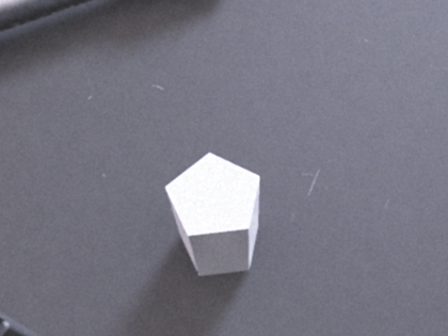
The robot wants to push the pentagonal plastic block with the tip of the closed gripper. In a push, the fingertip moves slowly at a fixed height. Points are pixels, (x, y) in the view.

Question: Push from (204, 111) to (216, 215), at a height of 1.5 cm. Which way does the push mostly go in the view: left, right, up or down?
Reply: down

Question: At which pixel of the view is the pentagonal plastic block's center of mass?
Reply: (217, 220)

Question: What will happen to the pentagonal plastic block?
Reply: It slides along with almost no turn.
